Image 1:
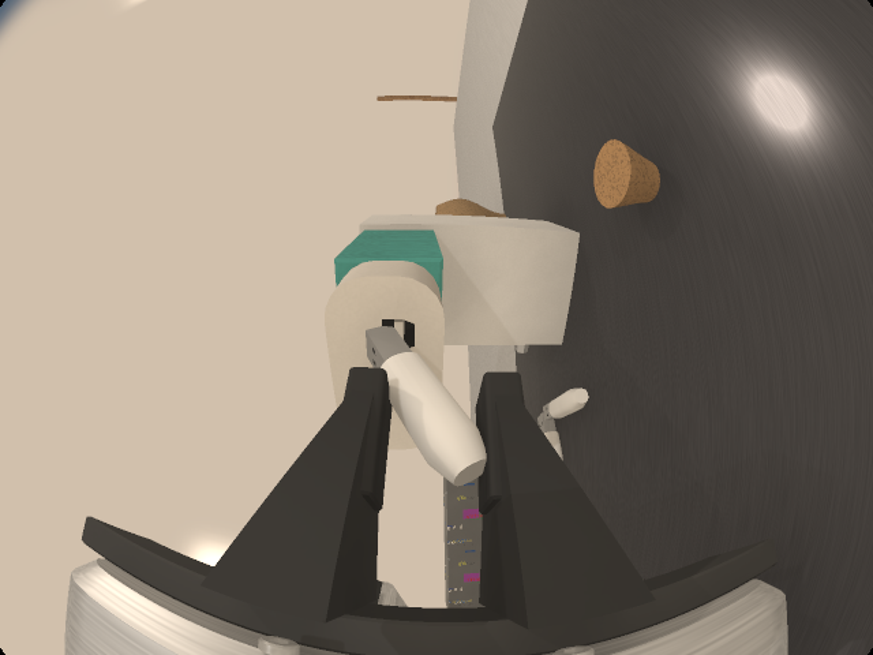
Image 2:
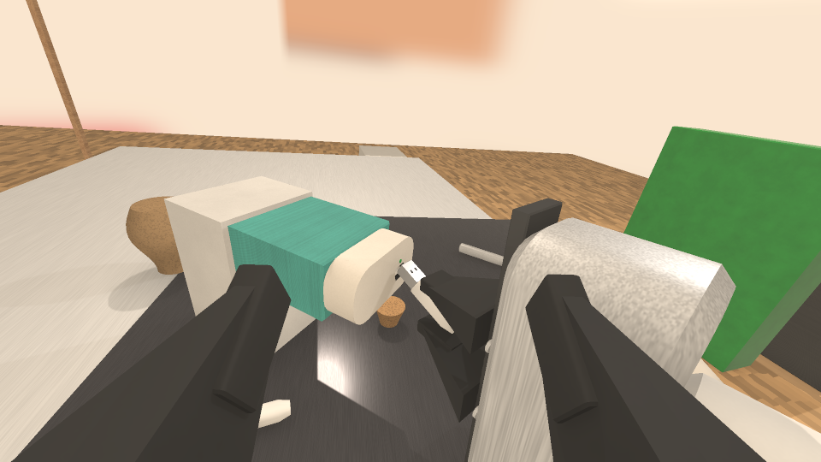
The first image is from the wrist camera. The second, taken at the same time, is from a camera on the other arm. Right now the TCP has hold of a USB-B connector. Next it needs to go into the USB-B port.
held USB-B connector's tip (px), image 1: x=380, y=339
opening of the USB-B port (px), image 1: x=398, y=335
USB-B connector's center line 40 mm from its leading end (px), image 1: x=469, y=470
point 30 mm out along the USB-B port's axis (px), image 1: x=391, y=411
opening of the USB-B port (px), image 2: x=399, y=271
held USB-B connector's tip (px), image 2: x=403, y=266
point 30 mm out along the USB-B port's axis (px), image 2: x=452, y=292
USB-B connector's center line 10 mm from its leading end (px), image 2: x=415, y=280
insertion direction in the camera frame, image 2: [-0.89, -0.28, 0.37]
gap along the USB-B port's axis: 2 mm
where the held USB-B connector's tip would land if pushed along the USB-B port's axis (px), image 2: x=399, y=264
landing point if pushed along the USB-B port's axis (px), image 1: x=380, y=335
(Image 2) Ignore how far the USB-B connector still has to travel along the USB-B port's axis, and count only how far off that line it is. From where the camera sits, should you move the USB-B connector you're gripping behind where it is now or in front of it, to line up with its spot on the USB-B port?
Behind
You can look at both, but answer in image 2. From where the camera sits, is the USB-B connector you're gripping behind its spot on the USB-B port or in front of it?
In front
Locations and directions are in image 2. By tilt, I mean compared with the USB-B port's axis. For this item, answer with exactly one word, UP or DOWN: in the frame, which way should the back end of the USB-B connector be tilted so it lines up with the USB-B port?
UP
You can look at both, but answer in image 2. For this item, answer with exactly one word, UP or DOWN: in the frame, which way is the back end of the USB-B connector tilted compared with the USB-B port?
DOWN
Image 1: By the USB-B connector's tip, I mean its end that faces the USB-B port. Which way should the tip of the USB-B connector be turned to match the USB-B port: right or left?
Right
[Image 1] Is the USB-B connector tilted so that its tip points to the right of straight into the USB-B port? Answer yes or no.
no
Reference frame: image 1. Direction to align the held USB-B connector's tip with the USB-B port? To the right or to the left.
right
